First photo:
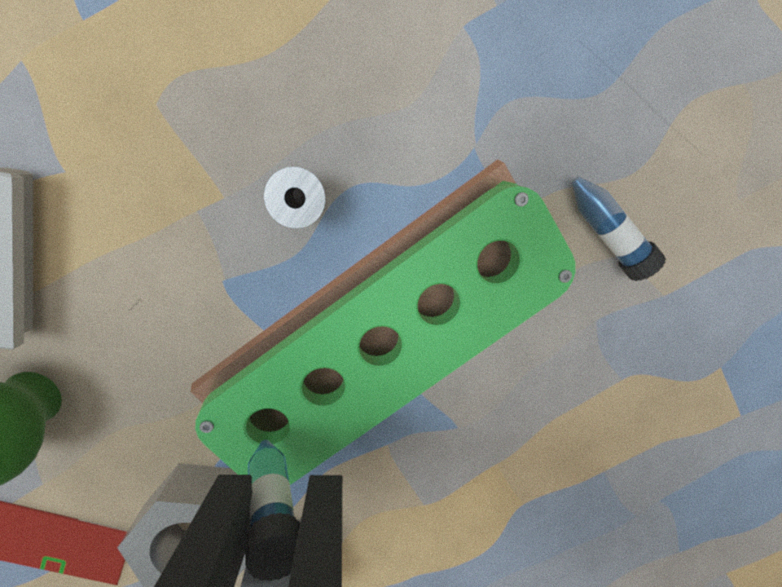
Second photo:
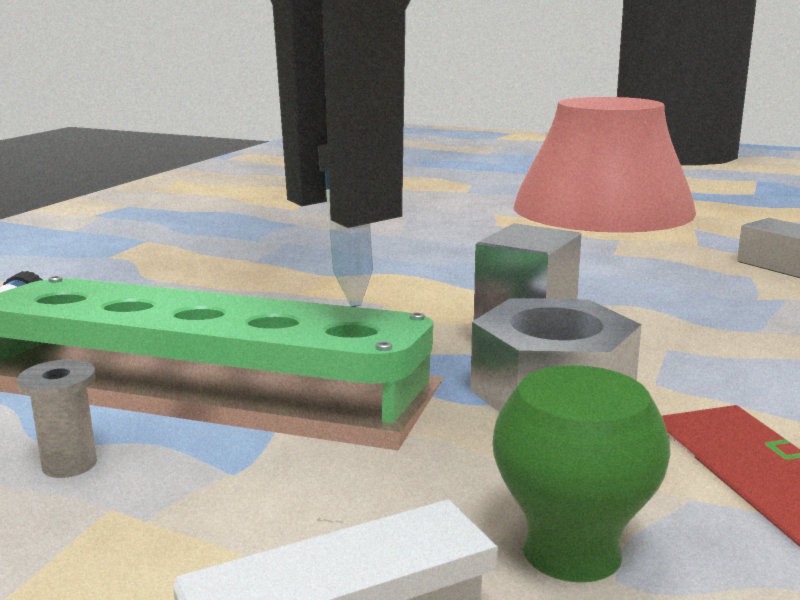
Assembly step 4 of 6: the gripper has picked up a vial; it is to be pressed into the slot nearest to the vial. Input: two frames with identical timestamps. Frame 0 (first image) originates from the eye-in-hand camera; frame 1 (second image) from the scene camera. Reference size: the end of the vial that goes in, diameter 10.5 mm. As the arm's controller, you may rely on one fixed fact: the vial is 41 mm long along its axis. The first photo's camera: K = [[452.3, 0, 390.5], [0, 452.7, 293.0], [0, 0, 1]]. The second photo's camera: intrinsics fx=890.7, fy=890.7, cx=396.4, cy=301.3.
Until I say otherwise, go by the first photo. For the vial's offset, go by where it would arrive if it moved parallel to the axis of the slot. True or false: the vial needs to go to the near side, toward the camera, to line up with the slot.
True
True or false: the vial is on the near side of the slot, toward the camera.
False
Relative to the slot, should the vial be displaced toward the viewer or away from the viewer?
Toward the viewer
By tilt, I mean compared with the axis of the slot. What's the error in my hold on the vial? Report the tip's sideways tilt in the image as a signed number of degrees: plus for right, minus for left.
-9°
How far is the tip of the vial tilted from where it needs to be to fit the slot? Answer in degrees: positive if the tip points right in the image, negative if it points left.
-9°
